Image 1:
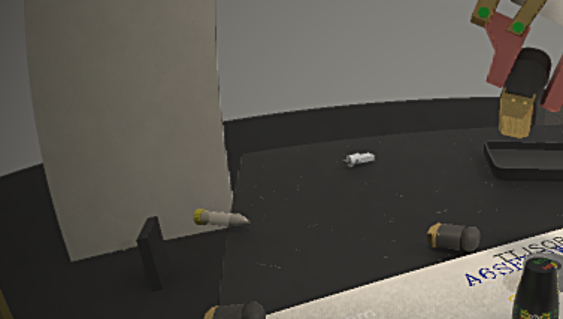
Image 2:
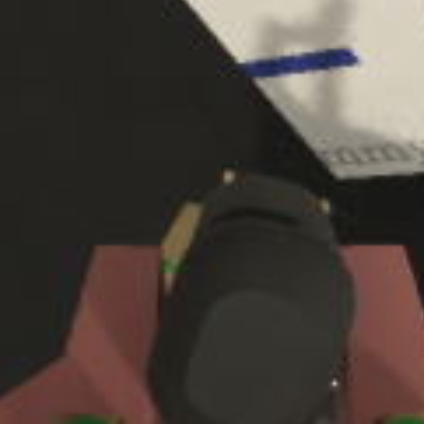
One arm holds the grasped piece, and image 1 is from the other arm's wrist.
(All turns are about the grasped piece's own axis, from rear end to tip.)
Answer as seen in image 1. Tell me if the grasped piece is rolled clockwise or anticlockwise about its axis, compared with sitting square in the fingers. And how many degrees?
17.4° anticlockwise
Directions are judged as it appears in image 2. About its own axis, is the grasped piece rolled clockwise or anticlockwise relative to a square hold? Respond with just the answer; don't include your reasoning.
Clockwise
